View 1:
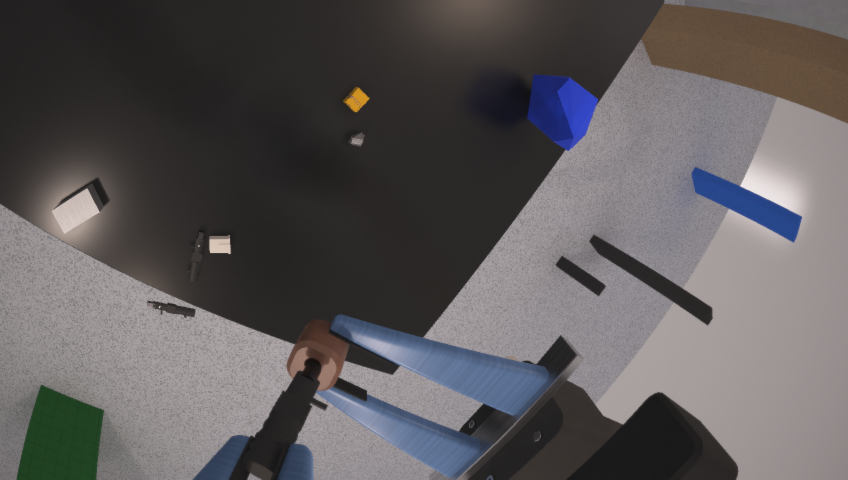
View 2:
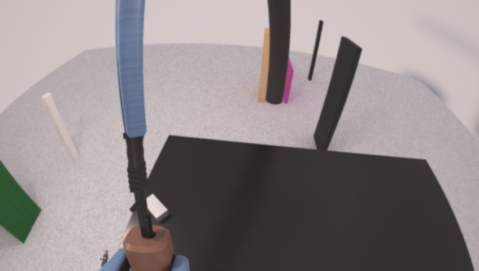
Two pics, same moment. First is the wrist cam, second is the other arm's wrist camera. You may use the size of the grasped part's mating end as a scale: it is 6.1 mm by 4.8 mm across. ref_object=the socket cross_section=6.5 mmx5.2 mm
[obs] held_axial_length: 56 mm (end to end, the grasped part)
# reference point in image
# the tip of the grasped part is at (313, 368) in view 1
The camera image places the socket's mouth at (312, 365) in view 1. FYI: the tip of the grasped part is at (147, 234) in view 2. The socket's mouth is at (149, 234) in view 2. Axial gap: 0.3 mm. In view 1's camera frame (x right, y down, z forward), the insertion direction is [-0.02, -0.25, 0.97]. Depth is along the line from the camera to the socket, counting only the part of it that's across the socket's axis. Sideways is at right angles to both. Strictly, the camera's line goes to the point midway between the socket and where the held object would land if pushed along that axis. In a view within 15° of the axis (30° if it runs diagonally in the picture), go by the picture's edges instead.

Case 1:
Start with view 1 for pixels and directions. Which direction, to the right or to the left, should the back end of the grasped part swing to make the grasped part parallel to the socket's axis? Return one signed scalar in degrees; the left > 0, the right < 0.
-2.8
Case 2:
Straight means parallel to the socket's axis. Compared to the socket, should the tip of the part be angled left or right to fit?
Left.
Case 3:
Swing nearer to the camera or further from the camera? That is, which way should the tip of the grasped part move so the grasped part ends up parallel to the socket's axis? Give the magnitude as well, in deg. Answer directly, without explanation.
nearer, 1.5 degrees
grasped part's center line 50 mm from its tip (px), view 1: (266, 457)
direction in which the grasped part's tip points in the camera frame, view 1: [0.01, -0.21, 0.98]
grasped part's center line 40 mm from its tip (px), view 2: (135, 146)
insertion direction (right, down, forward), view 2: [0.01, 0.98, 0.19]
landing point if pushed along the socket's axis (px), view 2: (147, 235)
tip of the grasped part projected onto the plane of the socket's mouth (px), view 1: (313, 367)
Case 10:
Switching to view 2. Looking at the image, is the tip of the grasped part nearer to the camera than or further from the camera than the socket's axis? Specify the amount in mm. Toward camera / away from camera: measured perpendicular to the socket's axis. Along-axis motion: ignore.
nearer, 0.4 mm
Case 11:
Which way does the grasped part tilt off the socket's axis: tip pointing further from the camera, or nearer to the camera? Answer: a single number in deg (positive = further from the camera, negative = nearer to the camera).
-2.0
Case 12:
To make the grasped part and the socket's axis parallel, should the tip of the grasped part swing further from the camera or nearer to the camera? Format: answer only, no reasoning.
further
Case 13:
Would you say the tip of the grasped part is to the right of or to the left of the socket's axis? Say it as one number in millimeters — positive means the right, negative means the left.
-1.1
